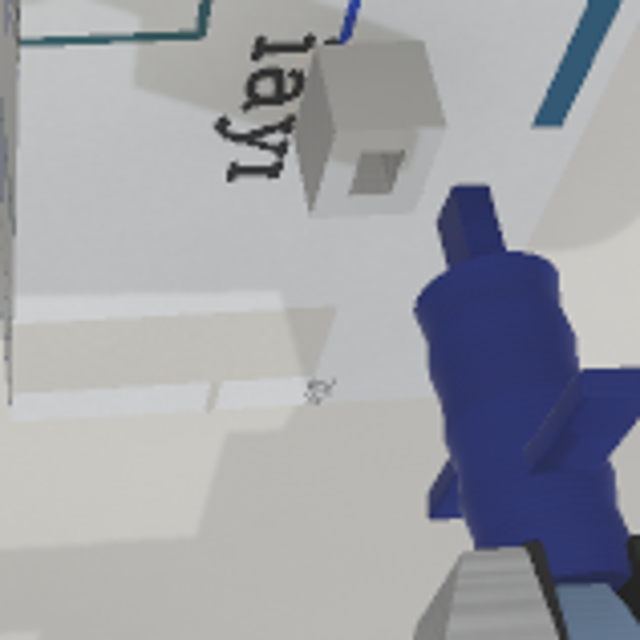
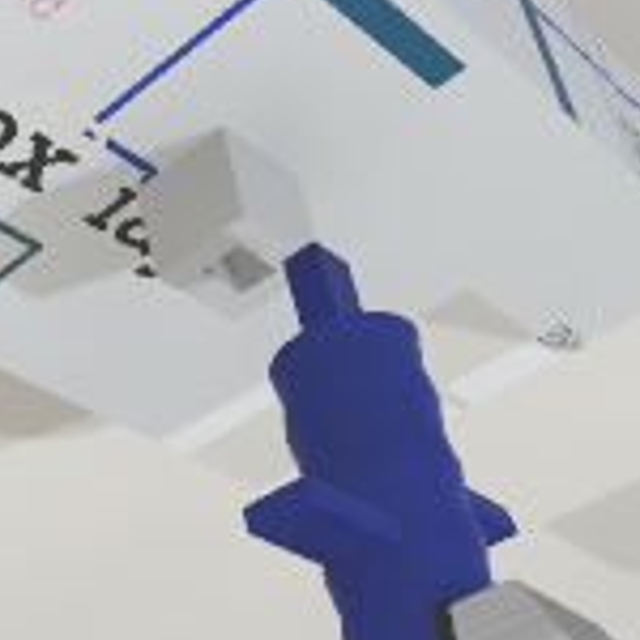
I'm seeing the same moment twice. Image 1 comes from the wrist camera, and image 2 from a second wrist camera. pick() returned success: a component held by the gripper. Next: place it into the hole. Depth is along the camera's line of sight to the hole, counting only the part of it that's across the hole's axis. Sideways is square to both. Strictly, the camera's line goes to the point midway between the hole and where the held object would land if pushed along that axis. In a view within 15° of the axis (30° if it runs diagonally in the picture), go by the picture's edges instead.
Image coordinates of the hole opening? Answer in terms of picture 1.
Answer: (376, 174)

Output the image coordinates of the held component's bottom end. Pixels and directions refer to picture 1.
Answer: (461, 202)

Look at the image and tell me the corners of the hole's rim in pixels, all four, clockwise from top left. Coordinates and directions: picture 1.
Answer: (361, 153), (405, 151), (390, 194), (347, 196)

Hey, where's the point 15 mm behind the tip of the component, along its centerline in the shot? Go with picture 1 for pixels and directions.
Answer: (514, 408)

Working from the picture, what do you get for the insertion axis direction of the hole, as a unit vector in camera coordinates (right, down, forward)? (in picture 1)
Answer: [-0.09, -0.89, 0.45]

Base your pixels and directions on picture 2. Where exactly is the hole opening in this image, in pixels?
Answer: (240, 271)

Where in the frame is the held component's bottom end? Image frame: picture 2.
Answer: (314, 260)

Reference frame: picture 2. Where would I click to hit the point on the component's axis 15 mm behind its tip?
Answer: (378, 474)

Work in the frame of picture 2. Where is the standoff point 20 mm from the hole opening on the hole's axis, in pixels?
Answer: (311, 549)

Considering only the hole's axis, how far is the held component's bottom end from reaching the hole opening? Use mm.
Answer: 2.6 mm

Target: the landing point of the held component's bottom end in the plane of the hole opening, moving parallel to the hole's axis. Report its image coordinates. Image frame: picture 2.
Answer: (305, 226)

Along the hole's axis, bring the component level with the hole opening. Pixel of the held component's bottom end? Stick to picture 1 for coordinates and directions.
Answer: (452, 170)

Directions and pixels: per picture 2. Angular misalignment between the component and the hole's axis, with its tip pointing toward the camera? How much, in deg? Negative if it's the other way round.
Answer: 1

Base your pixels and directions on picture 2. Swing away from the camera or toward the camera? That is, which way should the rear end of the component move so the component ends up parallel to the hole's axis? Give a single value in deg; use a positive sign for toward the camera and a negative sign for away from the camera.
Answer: 1

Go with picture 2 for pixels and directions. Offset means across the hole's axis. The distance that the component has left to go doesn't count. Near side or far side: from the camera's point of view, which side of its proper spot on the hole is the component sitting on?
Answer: Near side

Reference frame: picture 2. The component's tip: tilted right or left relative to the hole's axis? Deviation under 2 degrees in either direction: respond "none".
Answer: none

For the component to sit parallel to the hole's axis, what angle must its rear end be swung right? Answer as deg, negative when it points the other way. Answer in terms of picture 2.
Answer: 0

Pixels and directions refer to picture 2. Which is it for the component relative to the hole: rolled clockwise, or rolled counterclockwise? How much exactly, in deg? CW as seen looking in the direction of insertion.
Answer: 1 degree clockwise

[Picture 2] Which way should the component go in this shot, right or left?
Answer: It should go left.

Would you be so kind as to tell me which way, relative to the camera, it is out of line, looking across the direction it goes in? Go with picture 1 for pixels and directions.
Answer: Away from the camera
